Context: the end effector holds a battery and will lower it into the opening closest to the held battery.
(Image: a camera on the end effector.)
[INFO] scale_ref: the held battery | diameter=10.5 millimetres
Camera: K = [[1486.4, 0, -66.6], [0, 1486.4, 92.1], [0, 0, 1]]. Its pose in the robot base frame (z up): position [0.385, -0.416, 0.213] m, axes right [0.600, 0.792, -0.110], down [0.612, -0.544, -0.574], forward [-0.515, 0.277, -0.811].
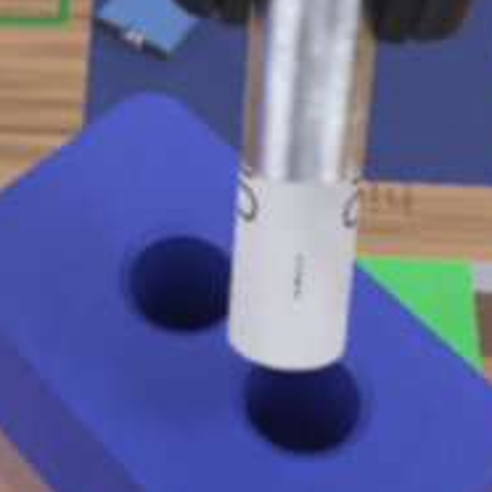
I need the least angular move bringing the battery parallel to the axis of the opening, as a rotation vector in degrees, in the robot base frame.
[25, 24, 0]
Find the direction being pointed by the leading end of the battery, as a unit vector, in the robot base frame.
[0.40, -0.41, -0.82]
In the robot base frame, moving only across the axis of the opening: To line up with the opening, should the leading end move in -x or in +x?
+x
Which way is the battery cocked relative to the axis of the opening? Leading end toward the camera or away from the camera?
toward
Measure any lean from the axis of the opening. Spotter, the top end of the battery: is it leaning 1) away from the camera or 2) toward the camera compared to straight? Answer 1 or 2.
1
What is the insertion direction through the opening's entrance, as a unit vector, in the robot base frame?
[0.00, 0.00, -1.00]
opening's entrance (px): [302, 394]
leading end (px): [285, 343]
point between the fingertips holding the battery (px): [310, 12]
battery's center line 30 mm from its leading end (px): [311, 37]
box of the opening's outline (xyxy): [243, 341, 361, 449]
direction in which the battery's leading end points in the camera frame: [0.01, 0.94, 0.35]
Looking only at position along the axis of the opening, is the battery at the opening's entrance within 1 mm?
no
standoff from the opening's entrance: 11.0 mm
